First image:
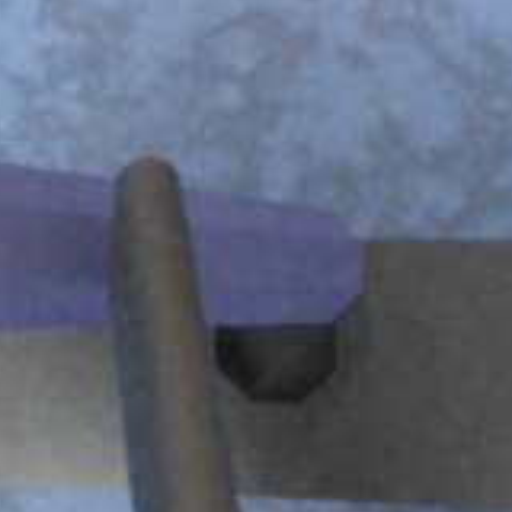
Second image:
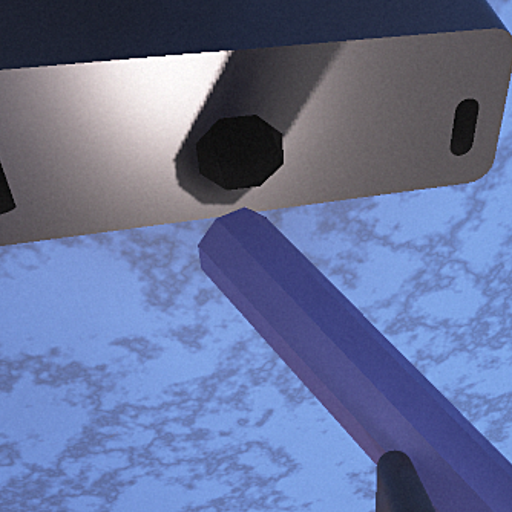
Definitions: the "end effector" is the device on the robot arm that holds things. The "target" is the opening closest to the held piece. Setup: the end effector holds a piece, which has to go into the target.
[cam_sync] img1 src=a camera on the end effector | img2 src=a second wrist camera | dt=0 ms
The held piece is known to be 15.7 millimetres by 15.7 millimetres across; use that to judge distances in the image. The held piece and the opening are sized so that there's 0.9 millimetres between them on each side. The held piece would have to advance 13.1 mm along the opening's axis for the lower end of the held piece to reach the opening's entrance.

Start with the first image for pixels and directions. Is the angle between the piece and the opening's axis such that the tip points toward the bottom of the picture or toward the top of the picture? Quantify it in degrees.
0°
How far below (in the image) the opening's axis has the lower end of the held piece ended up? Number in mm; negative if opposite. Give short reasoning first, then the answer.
Tip at [306, 265], opening at [274, 343]
Gap along the axis ≈ 13.1 mm
Pushed straight in, it lands at [308, 267]
Its miss has a component of 76.3 px toward the top of the picture
Scale that way ≈ 6.77 px/mm
Offset = 76.3 / 6.77 = 11.3 mm
Final answer: -11.3
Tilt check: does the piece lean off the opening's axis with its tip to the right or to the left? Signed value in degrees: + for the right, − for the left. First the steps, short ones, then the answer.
Tip at [306, 265]
50 mm back along its center line: [130, 255]
If it were straight, that would be at [295, 254]
The difference has a component of 167.1 px to the left
At about 9.39 px/mm, that's 167.1 / 9.39 = 17.8 mm
Its rear end leans asin(17.8 / 50) = 21° that way, so its tip points to the right
Final answer: 21
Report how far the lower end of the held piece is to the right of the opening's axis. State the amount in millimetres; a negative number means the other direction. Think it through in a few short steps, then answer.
Tip at [306, 265], opening at [274, 343]
Gap along the axis ≈ 13.1 mm
Pushed straight in, it lands at [308, 267]
Its miss has a component of 35.6 px to the right
Scale that way ≈ 6.99 px/mm
Offset = 35.6 / 6.99 = 5.1 mm
Final answer: 5.1
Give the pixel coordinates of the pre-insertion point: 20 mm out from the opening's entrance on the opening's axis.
[268, 348]
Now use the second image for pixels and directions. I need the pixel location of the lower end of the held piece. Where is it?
[232, 241]
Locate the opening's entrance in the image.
[240, 153]
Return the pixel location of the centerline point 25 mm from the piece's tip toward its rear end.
[302, 315]
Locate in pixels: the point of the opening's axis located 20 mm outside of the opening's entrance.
[261, 216]
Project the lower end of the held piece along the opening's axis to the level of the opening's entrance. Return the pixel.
[221, 201]
